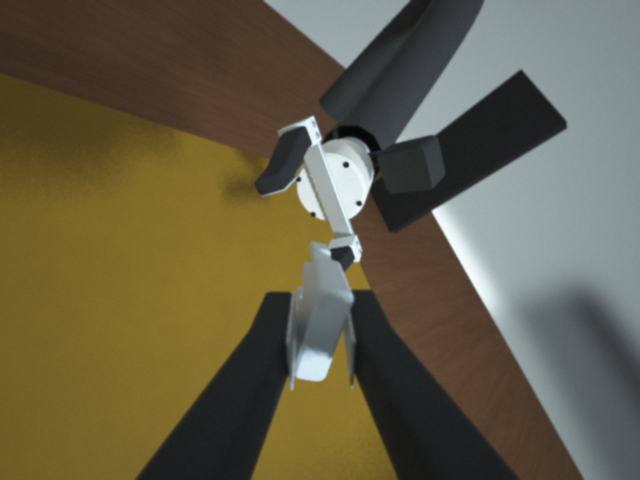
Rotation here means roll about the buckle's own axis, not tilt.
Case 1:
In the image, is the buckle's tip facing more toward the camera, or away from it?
away
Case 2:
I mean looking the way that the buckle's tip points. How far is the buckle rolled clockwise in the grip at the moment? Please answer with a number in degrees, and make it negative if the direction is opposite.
18
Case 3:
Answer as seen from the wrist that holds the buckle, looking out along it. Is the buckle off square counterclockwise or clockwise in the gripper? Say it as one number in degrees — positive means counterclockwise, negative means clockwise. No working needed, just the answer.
-18
